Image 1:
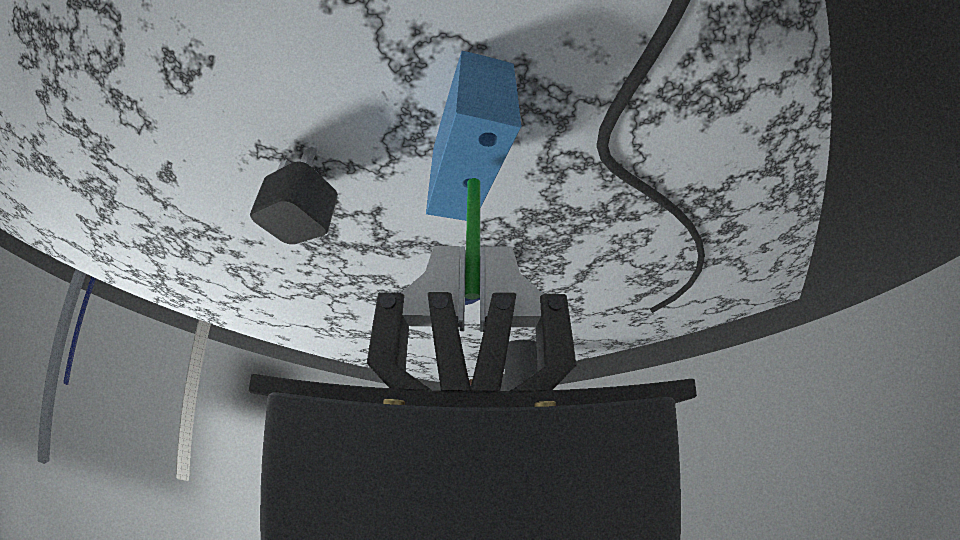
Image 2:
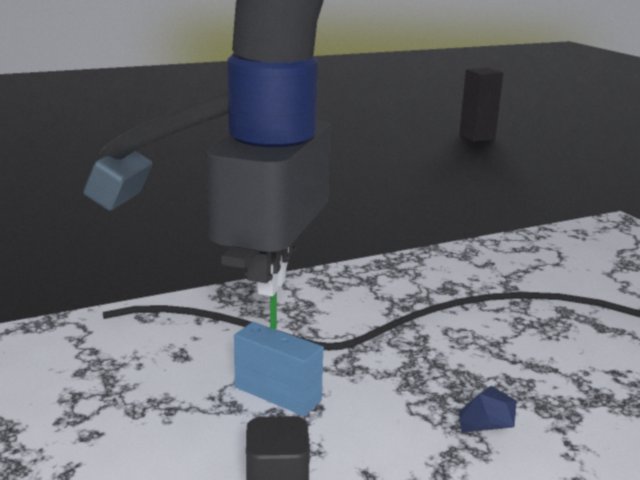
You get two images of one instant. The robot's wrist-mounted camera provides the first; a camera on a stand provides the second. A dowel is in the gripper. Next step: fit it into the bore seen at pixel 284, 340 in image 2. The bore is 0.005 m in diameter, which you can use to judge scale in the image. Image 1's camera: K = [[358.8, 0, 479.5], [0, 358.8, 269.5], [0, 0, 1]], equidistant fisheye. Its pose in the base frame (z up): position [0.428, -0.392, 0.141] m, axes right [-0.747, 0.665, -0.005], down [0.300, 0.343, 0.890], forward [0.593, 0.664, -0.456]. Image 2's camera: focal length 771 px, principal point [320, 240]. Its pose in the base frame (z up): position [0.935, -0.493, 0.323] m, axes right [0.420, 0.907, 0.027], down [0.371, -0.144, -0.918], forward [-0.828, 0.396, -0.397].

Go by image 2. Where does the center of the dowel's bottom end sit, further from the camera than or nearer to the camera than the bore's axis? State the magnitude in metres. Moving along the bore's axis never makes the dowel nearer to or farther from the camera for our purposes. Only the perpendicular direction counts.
Further, 0.0048 m
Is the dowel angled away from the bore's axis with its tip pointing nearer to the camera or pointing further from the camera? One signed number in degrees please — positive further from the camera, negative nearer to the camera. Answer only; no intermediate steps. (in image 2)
0
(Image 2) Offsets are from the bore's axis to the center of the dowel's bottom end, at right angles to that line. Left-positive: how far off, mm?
7.8 mm
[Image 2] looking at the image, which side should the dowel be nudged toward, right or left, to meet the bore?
right
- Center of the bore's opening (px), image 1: [469, 183]
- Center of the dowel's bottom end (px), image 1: [474, 182]
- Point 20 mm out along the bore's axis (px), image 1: [468, 223]
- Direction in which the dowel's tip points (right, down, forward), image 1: [0.00, -0.89, 0.46]
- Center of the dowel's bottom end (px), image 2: [273, 327]
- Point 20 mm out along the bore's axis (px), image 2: [284, 315]
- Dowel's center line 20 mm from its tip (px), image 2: [273, 302]
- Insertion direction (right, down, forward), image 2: [-0.03, 0.92, 0.40]
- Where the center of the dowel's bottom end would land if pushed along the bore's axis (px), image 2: [273, 336]
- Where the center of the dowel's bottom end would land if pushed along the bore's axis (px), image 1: [474, 168]
